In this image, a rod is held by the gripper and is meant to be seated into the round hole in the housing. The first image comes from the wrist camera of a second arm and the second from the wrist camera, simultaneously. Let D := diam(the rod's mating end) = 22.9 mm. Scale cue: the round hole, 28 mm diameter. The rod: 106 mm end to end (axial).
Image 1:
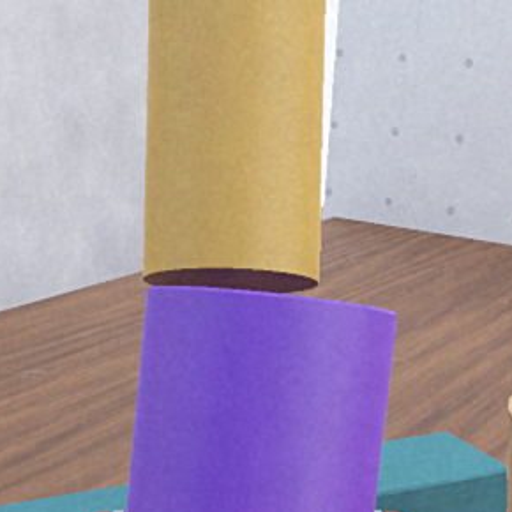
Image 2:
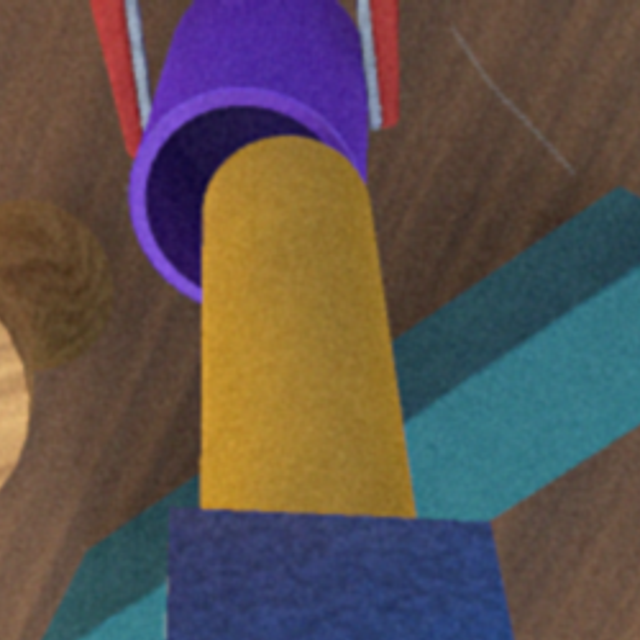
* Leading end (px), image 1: (230, 282)
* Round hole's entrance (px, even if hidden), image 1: (272, 301)
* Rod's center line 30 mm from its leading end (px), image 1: (236, 48)
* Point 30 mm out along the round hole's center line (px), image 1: (297, 62)
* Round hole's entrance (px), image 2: (246, 207)
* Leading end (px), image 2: (287, 216)
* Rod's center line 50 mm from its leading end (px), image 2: (302, 435)
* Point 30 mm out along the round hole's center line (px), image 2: (229, 312)
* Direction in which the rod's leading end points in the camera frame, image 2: [-0.05, -0.71, 0.70]
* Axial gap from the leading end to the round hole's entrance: 2 mm
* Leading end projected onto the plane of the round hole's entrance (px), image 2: (288, 210)
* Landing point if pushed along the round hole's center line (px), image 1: (229, 297)
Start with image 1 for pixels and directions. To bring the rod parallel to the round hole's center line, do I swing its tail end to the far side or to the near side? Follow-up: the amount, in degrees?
Near side, 4.3°
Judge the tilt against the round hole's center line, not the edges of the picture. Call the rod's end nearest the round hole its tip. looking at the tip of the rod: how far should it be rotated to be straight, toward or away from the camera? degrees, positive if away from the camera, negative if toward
+4.3°
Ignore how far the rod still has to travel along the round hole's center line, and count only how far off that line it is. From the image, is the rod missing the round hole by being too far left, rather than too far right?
Yes
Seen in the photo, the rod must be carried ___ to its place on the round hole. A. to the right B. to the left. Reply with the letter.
A
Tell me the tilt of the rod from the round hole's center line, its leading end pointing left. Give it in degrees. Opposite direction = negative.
-4.5
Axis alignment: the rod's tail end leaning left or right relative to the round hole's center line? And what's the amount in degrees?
Left, 4.5°
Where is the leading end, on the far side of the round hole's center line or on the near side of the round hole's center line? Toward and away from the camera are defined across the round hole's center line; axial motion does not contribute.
Far side
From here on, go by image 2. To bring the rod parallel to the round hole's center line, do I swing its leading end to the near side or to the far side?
Far side
